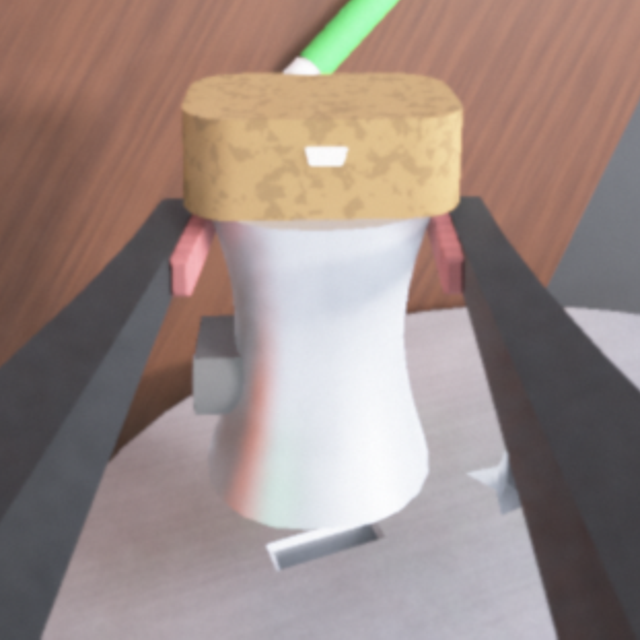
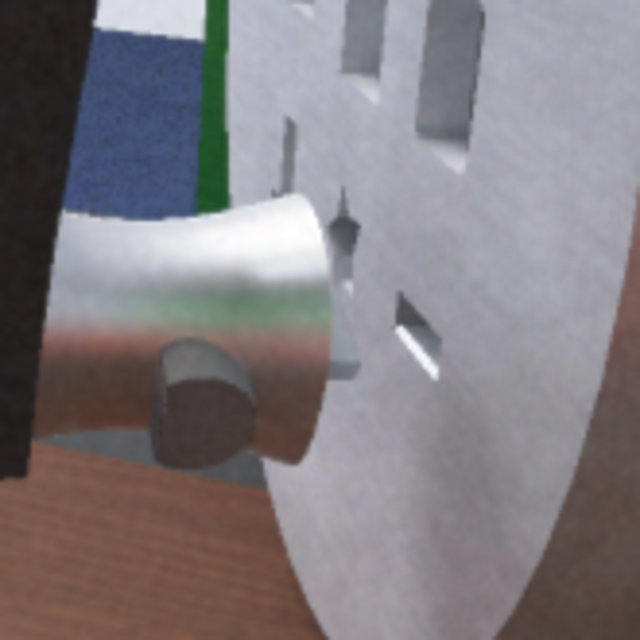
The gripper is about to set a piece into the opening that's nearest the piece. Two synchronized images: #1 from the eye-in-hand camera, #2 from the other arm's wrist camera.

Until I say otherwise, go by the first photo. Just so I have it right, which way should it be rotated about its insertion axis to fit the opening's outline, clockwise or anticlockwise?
Anticlockwise
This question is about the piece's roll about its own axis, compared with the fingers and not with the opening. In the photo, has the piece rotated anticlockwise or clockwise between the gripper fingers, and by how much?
It has rotated 4° anticlockwise between the fingers.
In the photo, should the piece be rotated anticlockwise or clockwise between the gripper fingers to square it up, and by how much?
It should be rotated 4° clockwise between the fingers.
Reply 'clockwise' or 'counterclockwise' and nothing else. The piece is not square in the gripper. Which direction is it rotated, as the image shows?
counterclockwise
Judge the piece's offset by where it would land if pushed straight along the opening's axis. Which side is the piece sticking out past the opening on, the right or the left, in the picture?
left
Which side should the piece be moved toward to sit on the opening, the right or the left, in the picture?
right
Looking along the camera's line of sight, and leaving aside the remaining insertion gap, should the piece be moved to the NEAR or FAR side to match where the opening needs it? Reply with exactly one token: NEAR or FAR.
FAR
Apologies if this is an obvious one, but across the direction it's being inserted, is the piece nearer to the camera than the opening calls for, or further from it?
nearer
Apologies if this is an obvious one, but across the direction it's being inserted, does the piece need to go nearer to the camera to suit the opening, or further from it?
further
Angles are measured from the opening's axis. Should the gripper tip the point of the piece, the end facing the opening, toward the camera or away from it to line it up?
Toward the camera
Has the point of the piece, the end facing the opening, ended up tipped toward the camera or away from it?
Away from it
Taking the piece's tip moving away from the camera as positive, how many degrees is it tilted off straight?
2°
